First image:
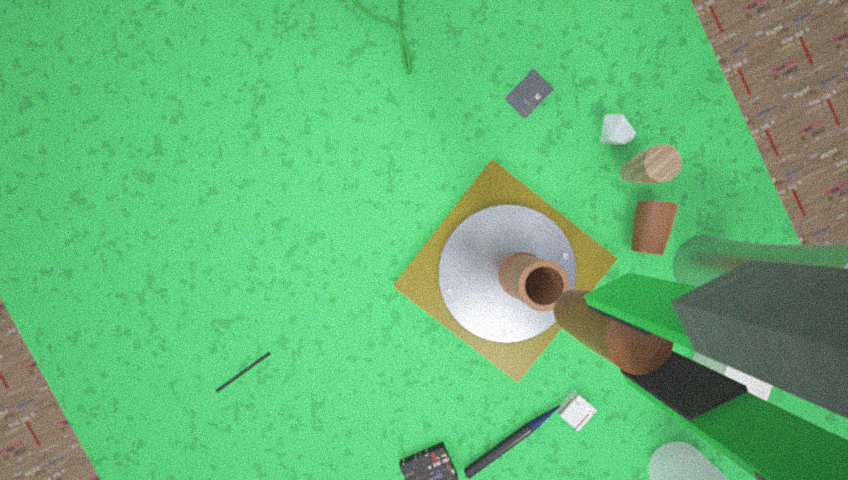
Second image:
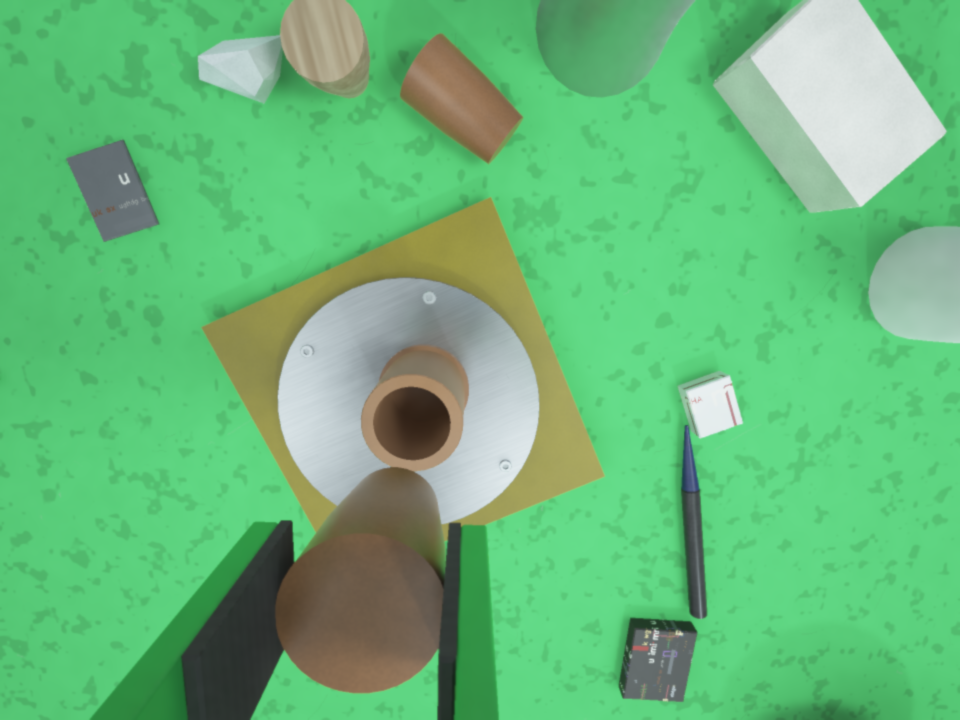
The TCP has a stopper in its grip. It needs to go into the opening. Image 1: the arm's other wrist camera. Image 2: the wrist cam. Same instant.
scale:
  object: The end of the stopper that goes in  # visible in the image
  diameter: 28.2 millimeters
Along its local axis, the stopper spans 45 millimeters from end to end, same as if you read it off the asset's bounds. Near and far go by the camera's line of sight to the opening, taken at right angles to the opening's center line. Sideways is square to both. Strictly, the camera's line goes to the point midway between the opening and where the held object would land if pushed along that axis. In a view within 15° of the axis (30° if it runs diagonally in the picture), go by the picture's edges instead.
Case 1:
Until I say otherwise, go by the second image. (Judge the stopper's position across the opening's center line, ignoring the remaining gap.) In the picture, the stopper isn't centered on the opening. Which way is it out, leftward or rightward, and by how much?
Rightward, 2.8 mm
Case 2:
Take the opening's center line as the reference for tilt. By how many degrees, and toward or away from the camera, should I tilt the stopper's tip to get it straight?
6.0 degrees, toward the camera.
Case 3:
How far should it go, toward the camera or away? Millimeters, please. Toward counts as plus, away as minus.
+5.2 mm
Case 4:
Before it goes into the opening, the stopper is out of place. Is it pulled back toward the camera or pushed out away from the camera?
Pushed out
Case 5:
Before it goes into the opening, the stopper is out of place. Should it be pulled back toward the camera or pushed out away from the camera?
Pulled back
